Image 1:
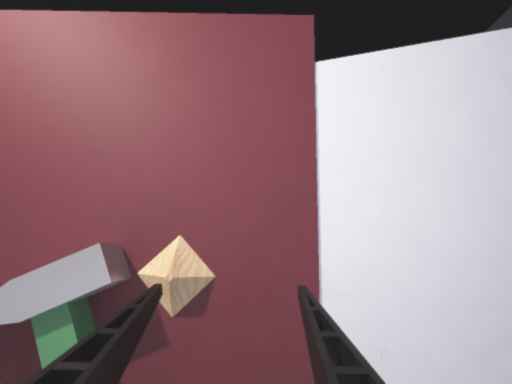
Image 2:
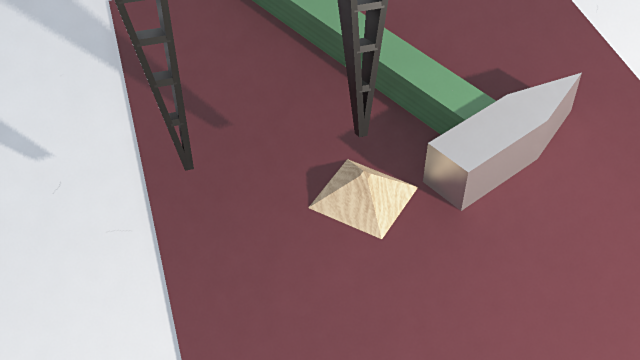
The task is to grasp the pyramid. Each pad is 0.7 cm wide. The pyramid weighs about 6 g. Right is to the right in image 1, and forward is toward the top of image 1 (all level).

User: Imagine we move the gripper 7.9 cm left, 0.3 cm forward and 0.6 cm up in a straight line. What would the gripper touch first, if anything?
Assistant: Nothing
